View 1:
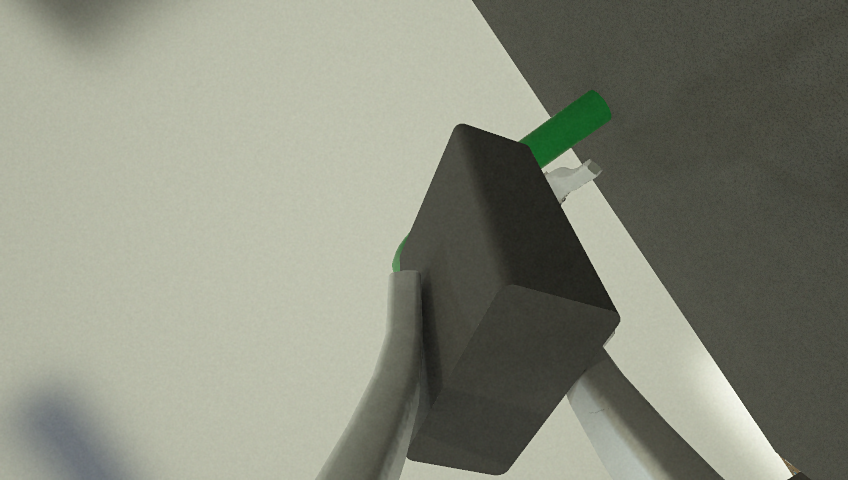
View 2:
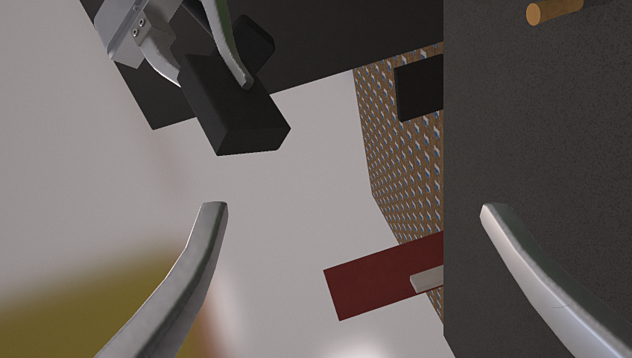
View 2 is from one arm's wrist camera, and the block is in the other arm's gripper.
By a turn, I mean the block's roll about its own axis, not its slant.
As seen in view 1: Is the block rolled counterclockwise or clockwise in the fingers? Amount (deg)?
clockwise, 19 deg
